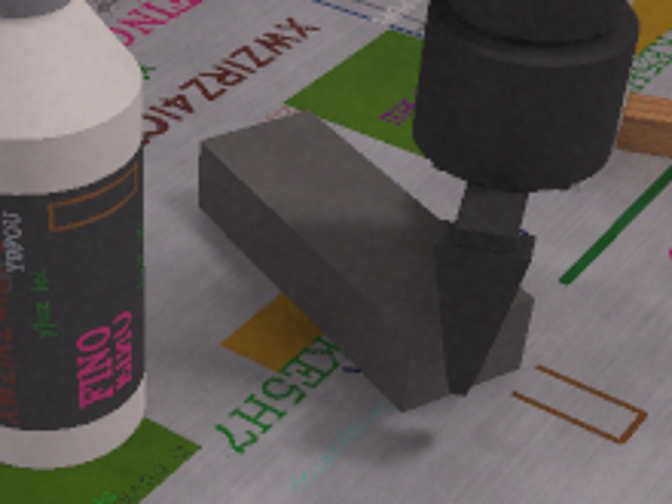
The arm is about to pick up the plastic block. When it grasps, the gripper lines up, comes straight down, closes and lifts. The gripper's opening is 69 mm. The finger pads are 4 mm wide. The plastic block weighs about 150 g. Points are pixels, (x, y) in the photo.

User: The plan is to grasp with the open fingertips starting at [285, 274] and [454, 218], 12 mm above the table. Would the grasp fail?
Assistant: No
